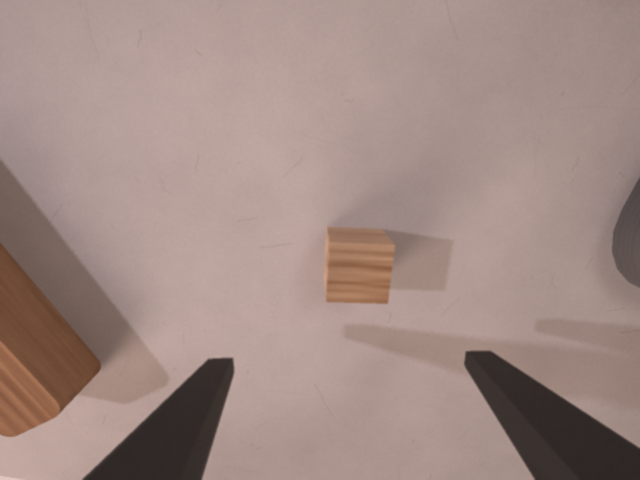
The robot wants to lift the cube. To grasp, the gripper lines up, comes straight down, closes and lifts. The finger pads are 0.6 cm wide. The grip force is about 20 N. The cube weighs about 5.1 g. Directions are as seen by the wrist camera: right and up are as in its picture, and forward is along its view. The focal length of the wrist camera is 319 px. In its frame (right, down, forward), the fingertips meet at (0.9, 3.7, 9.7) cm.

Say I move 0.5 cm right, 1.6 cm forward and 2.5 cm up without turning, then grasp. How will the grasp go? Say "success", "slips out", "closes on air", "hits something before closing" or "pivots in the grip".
success

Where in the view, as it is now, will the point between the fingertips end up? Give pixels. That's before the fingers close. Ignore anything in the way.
(360, 271)

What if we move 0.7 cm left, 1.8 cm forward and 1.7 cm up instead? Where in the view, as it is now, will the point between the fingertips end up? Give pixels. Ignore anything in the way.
(325, 294)
